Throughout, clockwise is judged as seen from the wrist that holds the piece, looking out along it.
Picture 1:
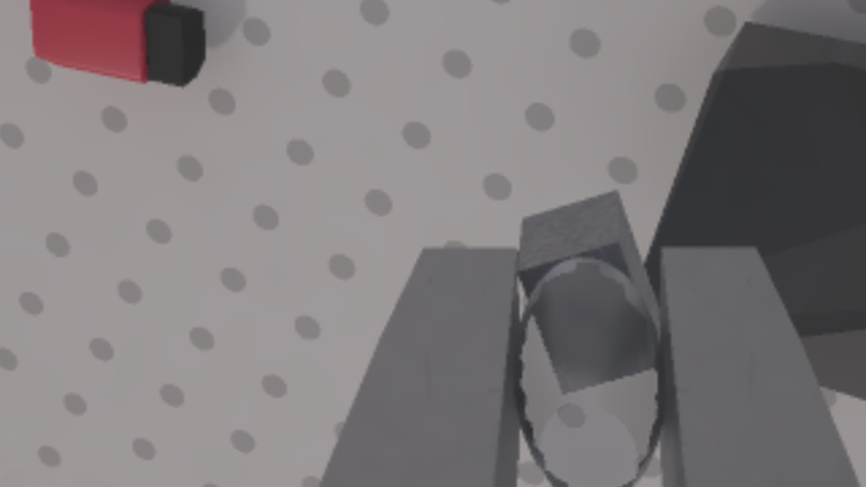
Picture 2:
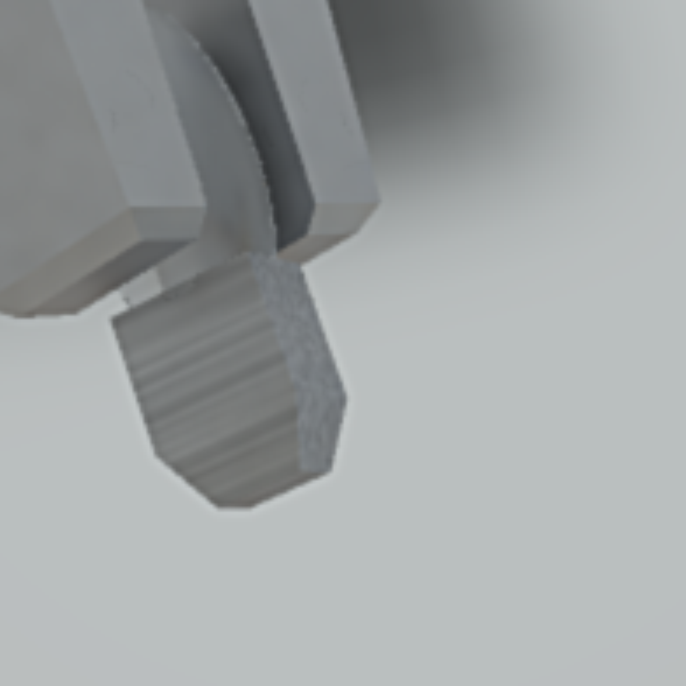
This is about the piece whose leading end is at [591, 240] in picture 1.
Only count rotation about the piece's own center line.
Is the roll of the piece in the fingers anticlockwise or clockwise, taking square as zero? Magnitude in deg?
anticlockwise, 18°
